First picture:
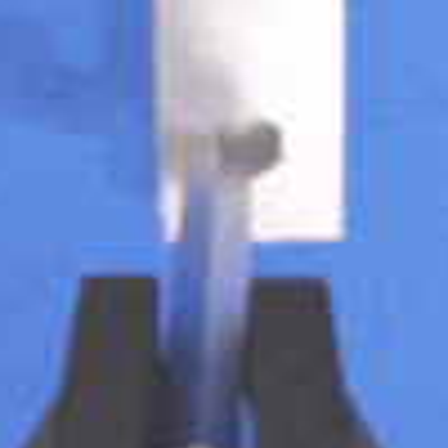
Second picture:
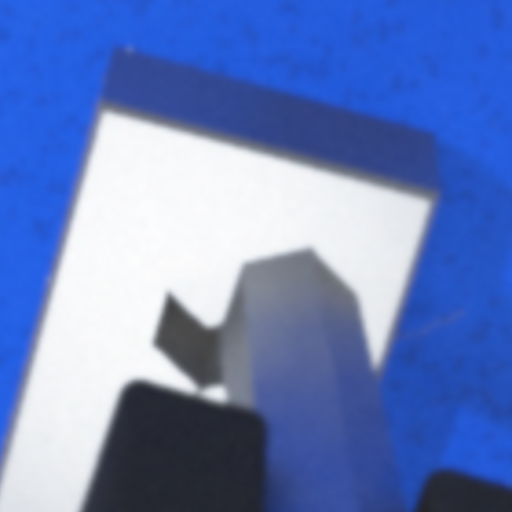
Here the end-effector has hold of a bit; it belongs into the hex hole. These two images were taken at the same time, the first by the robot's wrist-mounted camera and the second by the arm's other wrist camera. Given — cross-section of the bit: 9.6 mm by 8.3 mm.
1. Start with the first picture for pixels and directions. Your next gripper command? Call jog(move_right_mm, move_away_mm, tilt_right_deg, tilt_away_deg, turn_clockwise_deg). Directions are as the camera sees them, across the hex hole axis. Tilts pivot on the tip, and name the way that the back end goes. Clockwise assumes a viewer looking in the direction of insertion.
jog(4.1, -3.4, 2, -5, -2)

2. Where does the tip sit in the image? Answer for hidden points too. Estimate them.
(218, 176)

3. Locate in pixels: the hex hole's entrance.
(249, 146)

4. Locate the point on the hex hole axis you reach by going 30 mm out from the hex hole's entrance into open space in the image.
(256, 244)

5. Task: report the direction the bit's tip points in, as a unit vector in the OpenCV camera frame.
[0.04, -0.42, 0.91]

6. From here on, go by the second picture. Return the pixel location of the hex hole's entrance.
(218, 329)

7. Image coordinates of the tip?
(288, 307)

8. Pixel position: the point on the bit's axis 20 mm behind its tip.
(303, 412)

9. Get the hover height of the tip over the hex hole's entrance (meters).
0.0015

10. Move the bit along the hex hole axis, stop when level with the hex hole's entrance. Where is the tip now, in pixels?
(289, 299)

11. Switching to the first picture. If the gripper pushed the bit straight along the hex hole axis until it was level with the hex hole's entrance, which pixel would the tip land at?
(218, 172)

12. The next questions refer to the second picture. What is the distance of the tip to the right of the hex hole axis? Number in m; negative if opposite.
0.0047

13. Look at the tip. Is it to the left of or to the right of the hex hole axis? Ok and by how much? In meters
0.0047 m right
